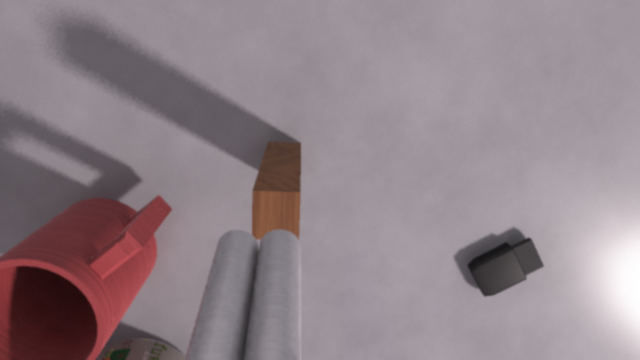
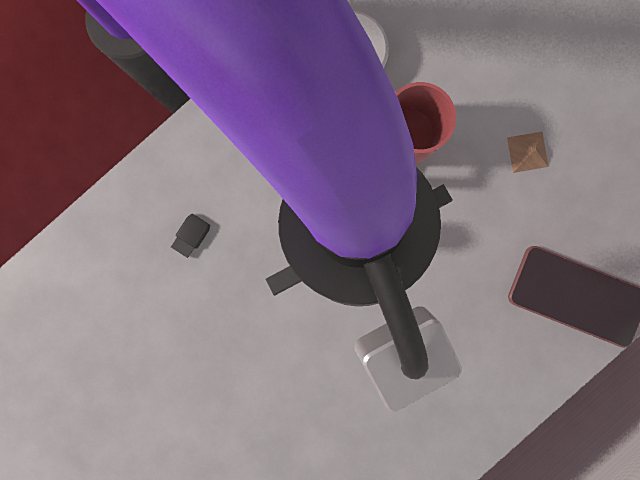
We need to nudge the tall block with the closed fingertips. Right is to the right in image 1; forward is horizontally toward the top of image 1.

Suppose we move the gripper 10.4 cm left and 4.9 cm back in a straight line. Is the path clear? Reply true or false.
true
